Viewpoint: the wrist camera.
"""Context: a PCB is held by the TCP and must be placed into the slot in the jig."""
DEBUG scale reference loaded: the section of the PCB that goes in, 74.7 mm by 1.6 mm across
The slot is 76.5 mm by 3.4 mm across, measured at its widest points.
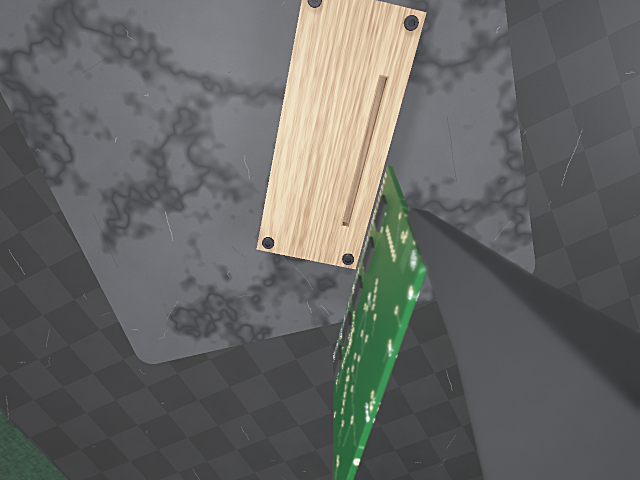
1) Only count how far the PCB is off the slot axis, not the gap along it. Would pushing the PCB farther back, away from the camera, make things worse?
Yes
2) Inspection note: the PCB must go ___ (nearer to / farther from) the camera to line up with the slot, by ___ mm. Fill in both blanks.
Nearer to, 15 mm
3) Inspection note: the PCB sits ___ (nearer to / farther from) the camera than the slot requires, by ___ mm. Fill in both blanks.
Farther from, 15 mm
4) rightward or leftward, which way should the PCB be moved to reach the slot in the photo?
rightward
